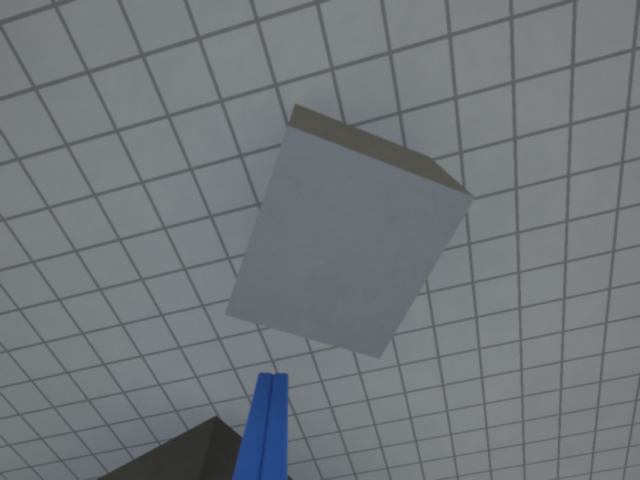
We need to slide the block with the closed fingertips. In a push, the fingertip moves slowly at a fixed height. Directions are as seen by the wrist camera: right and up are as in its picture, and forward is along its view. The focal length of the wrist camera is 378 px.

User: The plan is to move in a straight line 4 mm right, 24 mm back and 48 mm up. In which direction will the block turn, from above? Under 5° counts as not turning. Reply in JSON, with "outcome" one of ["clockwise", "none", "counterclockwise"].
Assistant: {"outcome": "clockwise"}
